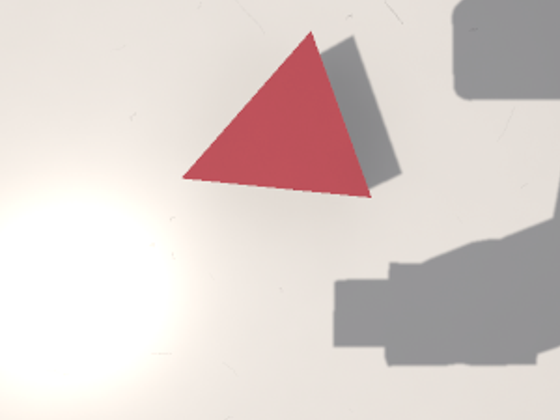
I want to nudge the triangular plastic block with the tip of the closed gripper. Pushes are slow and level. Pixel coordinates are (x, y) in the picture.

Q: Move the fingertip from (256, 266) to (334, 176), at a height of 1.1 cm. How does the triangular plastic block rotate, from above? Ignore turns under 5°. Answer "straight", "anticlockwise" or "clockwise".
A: anticlockwise
